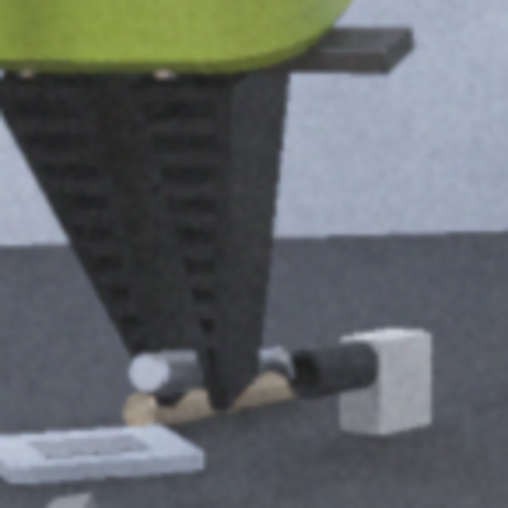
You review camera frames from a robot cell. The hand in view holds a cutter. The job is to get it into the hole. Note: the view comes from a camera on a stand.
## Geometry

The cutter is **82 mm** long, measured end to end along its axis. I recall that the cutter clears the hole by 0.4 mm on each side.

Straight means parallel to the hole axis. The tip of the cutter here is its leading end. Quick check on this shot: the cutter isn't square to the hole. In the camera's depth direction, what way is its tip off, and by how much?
Away from the camera, 19°

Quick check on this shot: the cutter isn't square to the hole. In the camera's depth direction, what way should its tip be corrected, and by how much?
Toward the camera, 19°

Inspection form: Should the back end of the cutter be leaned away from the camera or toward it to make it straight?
The back end should be leaned 19° away from the camera.

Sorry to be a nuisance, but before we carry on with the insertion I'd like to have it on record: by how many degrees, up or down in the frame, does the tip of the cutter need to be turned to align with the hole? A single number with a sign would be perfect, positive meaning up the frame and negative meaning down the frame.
+2°

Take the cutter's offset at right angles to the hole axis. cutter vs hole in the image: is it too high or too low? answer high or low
high

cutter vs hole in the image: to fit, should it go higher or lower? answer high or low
low
